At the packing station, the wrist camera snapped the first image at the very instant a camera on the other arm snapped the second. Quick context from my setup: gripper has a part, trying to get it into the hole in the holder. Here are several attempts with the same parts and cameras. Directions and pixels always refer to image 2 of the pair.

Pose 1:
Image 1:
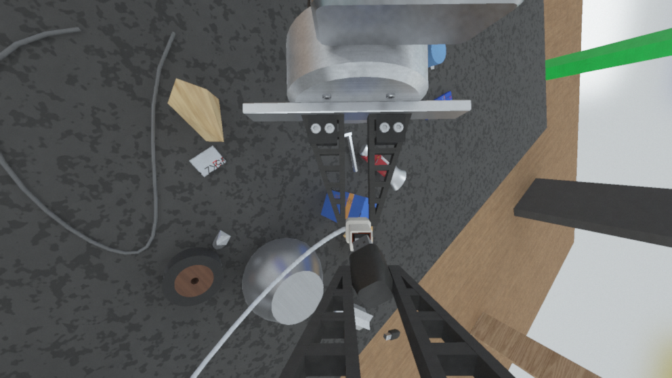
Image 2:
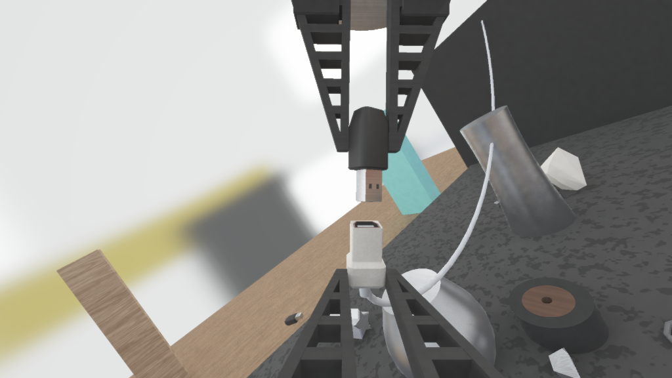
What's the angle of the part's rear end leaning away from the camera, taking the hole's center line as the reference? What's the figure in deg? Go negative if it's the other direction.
7

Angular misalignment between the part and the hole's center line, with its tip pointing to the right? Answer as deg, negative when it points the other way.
0

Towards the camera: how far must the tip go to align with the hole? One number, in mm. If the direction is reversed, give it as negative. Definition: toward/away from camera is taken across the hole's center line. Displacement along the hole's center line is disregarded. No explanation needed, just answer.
-2

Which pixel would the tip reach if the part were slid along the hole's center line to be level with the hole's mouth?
(366, 225)

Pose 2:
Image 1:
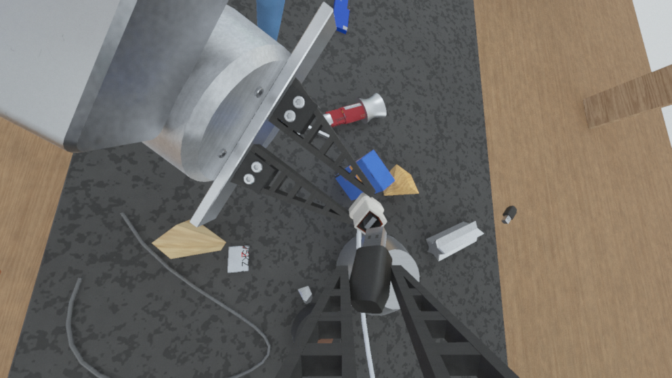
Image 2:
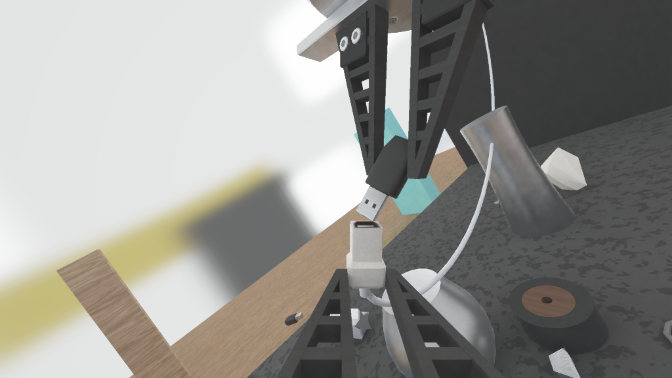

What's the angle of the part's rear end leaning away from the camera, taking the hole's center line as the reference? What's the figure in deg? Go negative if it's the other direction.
6

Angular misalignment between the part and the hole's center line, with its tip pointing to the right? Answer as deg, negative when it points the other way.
-27

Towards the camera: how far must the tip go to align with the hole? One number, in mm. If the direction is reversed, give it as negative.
5

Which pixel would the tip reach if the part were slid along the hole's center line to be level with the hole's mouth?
(366, 221)
